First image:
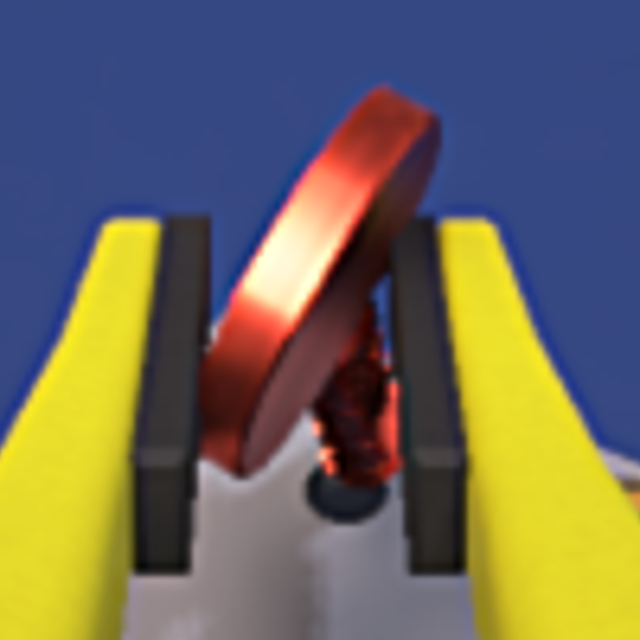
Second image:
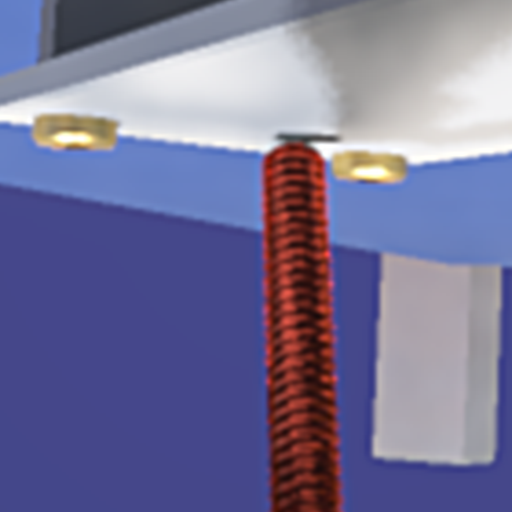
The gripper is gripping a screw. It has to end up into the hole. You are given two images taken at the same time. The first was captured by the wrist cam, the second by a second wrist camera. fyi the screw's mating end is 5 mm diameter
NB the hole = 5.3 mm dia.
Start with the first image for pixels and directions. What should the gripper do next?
Tilt the screw's back end 3.4° right and 31.4° away from the camera, pivoting on its leading end. Move the screw 1.1 mm left and 1.7 mm toward the camera. Then guide it straight in.
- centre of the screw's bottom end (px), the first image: [364, 450]
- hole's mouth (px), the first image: [346, 490]
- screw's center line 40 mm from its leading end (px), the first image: [318, 279]
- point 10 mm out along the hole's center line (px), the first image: [348, 371]
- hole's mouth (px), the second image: [308, 137]
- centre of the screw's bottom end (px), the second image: [293, 160]
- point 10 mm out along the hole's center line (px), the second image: [301, 270]
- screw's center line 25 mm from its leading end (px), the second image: [304, 455]
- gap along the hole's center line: 1.5 mm
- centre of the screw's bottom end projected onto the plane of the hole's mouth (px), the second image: [294, 139]
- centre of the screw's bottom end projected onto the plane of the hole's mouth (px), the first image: [363, 468]
